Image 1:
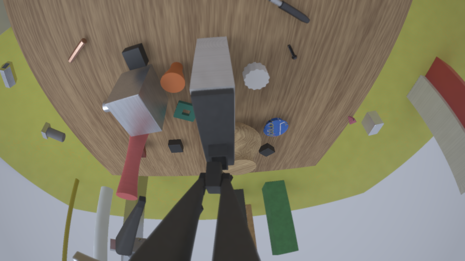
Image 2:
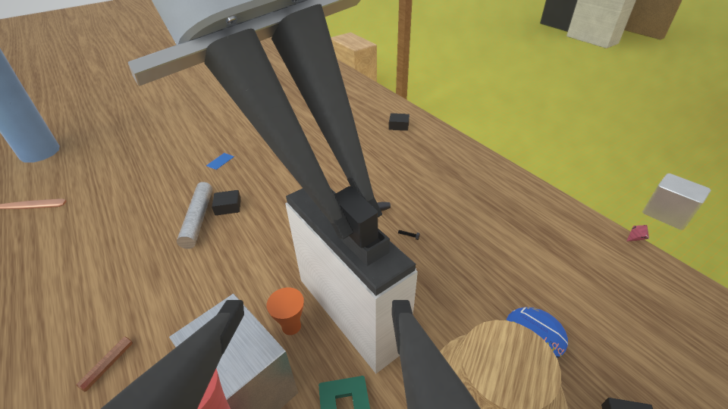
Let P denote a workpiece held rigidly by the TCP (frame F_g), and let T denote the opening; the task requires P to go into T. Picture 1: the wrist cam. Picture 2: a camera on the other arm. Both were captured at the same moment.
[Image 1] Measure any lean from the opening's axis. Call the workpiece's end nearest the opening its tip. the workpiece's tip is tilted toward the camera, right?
yes
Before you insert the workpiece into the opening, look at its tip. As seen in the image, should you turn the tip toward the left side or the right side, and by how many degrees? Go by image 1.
The left side, 5 degrees
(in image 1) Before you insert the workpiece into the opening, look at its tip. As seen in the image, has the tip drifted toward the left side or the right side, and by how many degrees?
The right side, 5 degrees
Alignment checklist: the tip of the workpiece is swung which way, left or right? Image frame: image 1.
right
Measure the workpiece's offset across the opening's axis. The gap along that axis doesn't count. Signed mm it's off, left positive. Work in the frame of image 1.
4.0 mm
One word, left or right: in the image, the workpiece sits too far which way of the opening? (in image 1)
left
